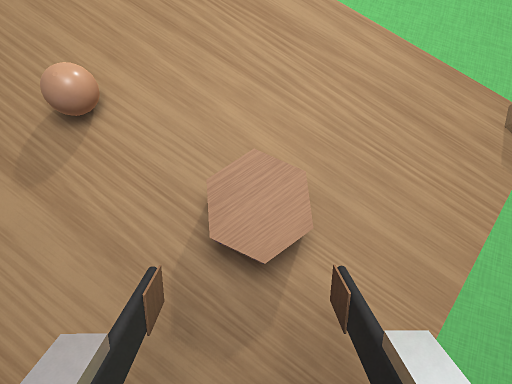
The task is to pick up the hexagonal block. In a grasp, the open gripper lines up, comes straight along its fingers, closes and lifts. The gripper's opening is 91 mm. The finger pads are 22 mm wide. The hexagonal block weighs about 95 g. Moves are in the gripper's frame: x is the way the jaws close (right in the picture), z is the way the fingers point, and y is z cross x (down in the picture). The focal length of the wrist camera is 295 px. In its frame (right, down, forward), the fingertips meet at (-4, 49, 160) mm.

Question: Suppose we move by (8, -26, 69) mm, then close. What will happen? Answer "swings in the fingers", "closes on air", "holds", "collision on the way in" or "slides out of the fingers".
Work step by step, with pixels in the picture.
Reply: Open fingertips: (196, 198) and (319, 199)
Their height above the table: 24 mm
Way in: clear.
The fingers overlap it by 21 mm from their tips.
Width at the pads: 73 mm
Once gripped, the pads press on it about 5° from head-on.
Weight: about 95 g
Center of mass: (258, 208)
The pads can hold that.
Answer: holds

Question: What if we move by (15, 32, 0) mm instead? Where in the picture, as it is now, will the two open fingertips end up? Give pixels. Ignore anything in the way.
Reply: (194, 332) and (353, 331)

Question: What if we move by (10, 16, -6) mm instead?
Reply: (181, 315) and (349, 314)

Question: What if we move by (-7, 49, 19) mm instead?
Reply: (165, 332) and (305, 330)

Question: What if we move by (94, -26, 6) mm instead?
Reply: (336, 234) and (501, 234)

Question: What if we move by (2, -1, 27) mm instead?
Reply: (177, 257) and (322, 256)

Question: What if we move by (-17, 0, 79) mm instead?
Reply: (169, 225) and (284, 225)

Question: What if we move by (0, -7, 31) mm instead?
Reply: (175, 245) and (319, 245)

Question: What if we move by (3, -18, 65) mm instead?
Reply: (190, 210) and (313, 210)
